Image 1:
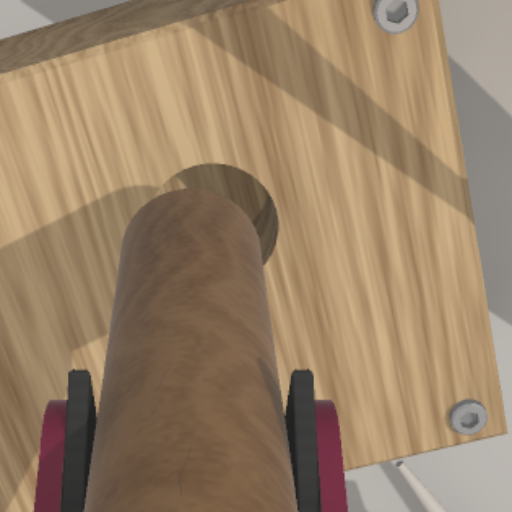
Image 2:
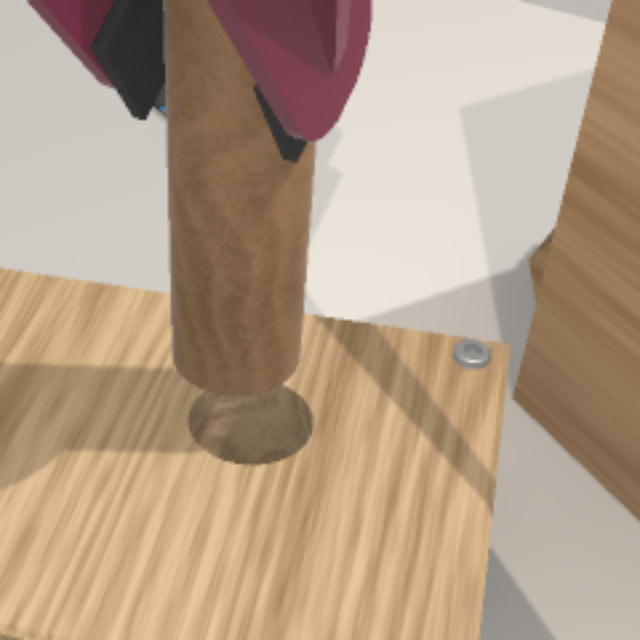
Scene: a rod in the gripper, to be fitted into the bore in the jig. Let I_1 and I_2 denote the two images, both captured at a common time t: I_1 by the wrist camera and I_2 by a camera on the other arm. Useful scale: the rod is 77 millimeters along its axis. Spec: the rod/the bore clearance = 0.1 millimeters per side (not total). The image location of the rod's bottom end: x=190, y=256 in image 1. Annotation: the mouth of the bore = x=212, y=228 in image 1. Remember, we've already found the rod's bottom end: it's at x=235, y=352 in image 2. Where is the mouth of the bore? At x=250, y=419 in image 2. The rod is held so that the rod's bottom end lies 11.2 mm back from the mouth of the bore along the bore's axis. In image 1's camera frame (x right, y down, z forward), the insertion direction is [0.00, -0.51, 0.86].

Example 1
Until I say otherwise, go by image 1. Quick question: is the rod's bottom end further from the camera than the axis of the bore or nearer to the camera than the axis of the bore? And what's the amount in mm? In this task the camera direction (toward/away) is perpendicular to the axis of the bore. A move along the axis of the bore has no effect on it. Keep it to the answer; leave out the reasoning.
1 mm nearer

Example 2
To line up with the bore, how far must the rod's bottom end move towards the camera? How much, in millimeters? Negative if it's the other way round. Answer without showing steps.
-1

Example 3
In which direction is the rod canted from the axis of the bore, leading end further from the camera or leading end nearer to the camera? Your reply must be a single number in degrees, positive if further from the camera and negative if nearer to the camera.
0
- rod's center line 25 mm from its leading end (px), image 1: x=190, y=344
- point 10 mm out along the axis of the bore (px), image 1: x=213, y=256
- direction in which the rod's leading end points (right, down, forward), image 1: [0.00, -0.51, 0.86]
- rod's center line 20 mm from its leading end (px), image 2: x=238, y=232
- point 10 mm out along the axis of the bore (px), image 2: x=252, y=368
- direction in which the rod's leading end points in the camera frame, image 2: [0.06, 0.72, 0.69]
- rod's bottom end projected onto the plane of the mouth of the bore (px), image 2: x=234, y=411
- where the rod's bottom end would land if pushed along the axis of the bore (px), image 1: x=190, y=225
